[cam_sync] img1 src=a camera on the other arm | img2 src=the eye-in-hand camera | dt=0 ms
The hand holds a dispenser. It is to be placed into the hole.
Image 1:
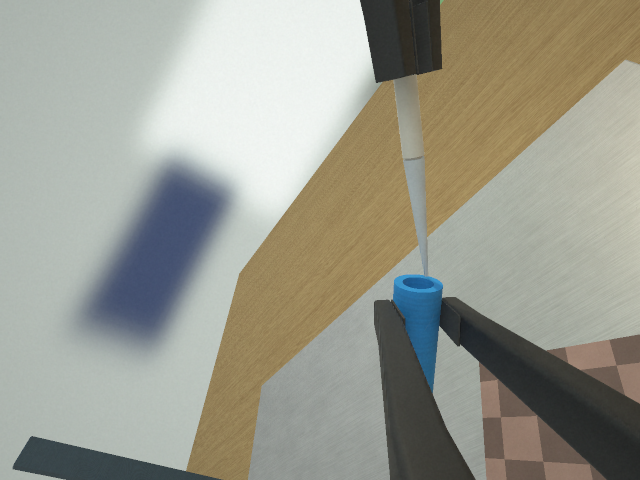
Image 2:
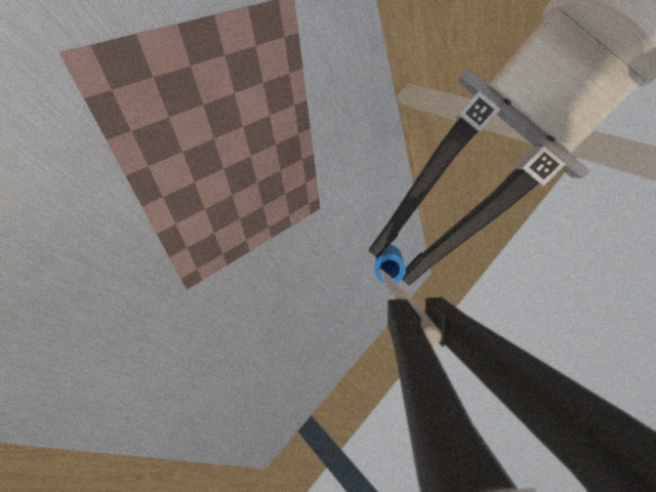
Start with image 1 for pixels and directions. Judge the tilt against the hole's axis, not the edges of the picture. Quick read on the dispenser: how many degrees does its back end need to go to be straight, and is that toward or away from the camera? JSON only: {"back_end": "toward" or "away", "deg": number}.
{"back_end": "away", "deg": 8.1}

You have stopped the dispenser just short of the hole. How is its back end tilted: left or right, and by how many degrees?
Left, 9.2°

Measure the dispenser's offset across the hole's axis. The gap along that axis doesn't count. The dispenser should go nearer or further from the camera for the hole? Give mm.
Nearer, 6 mm.

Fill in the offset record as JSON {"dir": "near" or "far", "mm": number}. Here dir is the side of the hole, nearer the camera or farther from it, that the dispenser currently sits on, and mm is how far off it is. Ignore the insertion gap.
{"dir": "far", "mm": 6}

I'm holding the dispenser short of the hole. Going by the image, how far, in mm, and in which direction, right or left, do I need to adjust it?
3 mm, left

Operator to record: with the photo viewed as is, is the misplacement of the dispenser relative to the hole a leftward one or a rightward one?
Rightward
